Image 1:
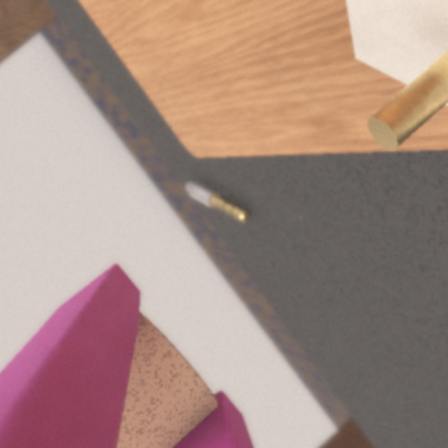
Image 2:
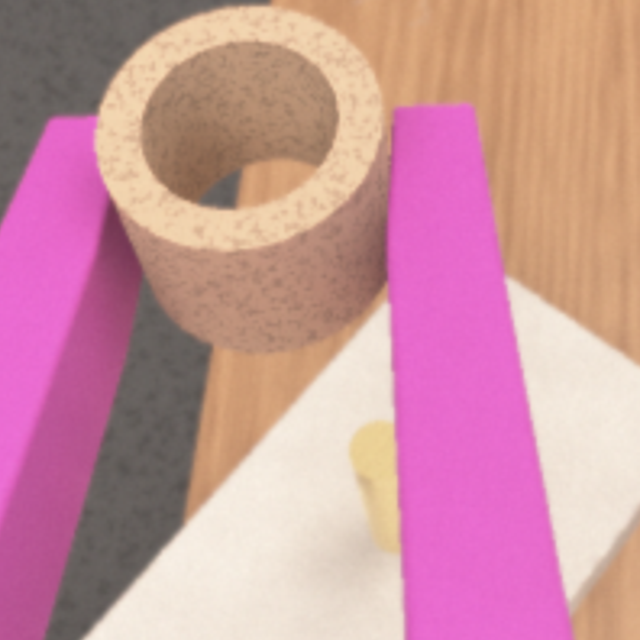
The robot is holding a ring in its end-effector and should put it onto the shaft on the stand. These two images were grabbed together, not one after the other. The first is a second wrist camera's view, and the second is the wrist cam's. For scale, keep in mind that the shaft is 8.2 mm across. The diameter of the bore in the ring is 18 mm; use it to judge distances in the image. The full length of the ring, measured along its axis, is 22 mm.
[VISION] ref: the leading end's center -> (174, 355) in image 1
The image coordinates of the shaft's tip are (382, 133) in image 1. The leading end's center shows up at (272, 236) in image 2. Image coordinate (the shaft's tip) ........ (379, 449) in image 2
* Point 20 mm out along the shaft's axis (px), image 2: (365, 389)
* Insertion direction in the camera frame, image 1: [0.75, -0.66, 0.12]
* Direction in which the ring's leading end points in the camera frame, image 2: [0.04, 0.55, 0.83]
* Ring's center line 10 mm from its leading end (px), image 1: (135, 389)
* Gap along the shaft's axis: 62 mm
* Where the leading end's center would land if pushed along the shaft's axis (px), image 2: (337, 461)
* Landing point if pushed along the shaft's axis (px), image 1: (400, 154)
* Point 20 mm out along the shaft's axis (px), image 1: (311, 196)
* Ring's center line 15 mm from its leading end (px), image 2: (250, 159)
